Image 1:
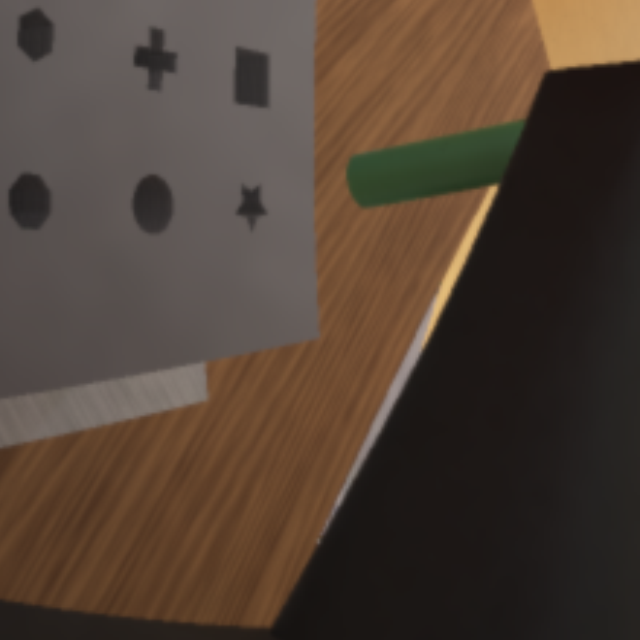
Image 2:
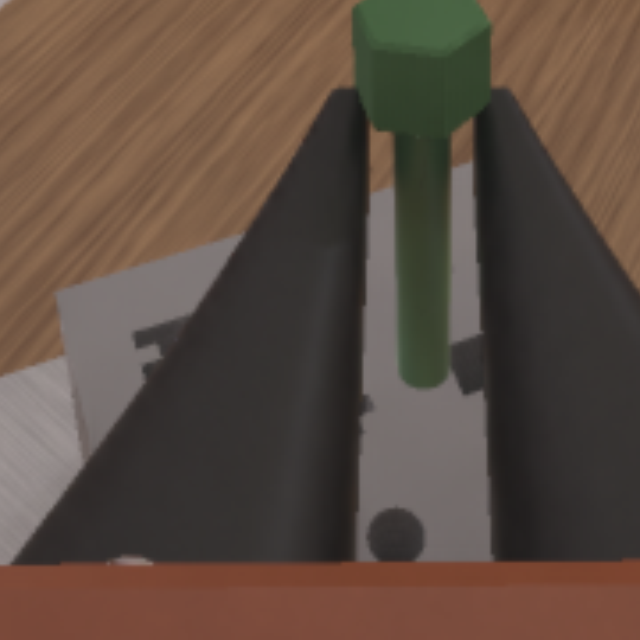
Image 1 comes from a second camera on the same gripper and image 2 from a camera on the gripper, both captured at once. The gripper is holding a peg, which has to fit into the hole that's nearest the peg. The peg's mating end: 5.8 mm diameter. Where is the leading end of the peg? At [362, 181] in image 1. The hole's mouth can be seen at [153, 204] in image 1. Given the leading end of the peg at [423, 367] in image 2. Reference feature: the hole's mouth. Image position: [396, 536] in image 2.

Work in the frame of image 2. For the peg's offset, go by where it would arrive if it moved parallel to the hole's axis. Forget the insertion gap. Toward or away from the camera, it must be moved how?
Toward the camera

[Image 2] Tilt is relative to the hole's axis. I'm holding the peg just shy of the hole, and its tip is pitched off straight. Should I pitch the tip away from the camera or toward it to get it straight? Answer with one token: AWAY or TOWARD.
AWAY

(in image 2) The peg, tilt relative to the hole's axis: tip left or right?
right

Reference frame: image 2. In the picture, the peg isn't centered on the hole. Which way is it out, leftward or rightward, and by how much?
Rightward, 1.5 mm

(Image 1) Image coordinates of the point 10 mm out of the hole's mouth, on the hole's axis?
[214, 206]

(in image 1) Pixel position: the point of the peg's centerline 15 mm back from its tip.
[489, 156]

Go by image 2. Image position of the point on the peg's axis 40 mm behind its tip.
[421, 70]

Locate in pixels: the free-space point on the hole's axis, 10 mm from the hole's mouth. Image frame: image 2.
[399, 491]

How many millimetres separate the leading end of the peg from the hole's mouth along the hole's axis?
28.0 mm

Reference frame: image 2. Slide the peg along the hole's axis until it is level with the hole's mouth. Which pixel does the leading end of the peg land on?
[411, 504]

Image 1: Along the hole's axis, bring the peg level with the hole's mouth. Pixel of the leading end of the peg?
[171, 180]

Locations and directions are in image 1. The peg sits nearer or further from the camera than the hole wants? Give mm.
Further, 3.2 mm.

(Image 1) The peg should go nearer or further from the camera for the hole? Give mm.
Nearer, 3.2 mm.
